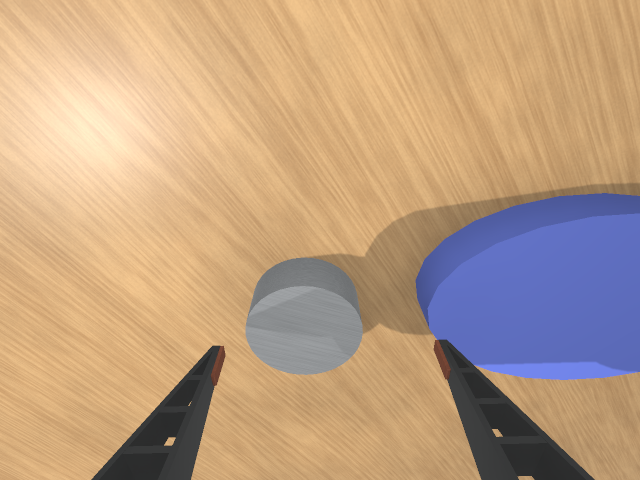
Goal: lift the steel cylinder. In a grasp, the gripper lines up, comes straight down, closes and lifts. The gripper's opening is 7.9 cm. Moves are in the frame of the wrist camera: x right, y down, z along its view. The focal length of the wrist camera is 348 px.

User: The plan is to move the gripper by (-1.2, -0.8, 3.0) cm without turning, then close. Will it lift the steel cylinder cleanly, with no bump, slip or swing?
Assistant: Yes.

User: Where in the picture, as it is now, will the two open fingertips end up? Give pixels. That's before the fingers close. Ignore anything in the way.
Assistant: (216, 311) and (386, 307)

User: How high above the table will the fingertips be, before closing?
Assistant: 0.6 cm

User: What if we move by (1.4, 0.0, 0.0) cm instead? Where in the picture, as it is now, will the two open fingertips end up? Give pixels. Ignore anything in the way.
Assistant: (262, 350) and (471, 344)

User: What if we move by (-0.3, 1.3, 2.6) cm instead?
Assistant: (235, 360) and (409, 355)
